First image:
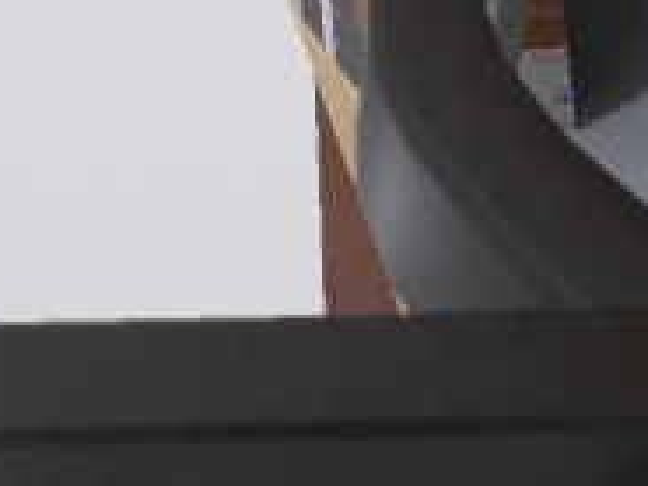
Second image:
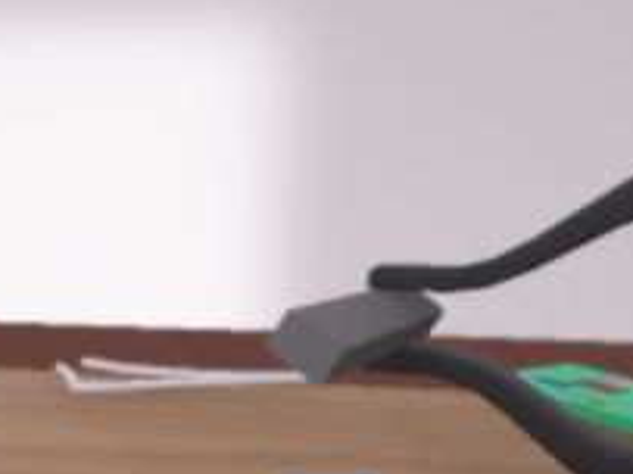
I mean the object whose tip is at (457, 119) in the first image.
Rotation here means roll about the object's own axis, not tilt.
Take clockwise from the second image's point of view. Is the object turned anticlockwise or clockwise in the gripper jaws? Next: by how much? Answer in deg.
clockwise, 31.3°
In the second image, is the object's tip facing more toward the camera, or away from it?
toward
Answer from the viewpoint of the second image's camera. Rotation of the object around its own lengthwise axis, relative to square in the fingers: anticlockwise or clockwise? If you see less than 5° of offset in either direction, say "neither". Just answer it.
clockwise
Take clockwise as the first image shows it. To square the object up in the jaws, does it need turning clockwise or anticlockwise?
clockwise
